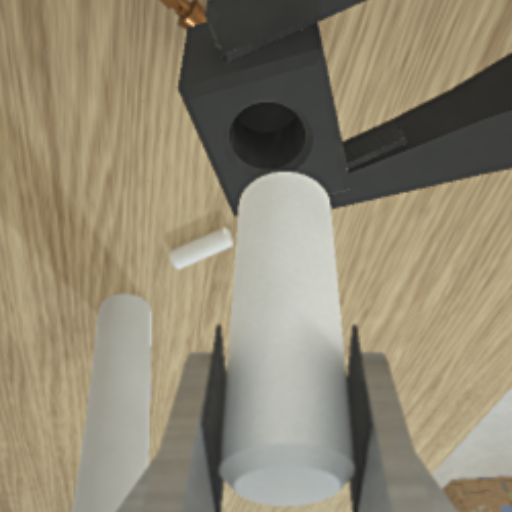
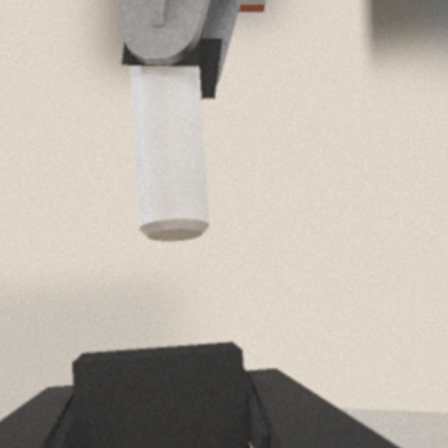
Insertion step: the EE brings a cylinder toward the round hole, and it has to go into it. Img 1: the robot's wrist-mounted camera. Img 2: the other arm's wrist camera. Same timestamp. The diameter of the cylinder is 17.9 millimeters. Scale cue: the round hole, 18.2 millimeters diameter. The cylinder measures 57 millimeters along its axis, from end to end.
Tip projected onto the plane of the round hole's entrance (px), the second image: (182, 345)
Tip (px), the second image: (175, 235)
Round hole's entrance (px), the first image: (267, 141)
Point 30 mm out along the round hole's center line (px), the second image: (162, 230)
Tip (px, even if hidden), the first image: (284, 203)
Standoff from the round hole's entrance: 27.7 mm

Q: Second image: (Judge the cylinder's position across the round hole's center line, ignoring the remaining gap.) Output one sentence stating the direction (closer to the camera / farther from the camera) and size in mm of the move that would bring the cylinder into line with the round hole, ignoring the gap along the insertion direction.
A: Move it 3.9 mm farther from the camera.

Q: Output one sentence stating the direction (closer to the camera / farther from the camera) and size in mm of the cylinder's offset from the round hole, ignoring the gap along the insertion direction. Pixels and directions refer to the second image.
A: The cylinder is 3.9 mm closer to the camera.

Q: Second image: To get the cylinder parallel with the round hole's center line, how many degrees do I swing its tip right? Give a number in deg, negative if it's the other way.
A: 0.5
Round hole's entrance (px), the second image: (170, 346)

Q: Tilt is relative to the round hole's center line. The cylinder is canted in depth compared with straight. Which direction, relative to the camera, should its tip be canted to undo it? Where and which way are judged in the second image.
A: Away from the camera

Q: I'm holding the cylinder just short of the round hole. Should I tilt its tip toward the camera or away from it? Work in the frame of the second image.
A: Away from the camera.
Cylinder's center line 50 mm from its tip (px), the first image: (286, 436)
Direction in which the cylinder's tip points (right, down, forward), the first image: [-0.01, -0.77, 0.63]
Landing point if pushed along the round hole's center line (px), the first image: (279, 125)

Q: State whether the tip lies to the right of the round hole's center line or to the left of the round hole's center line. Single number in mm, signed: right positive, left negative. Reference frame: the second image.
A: 3.1

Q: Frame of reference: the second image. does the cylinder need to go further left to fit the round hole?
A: yes
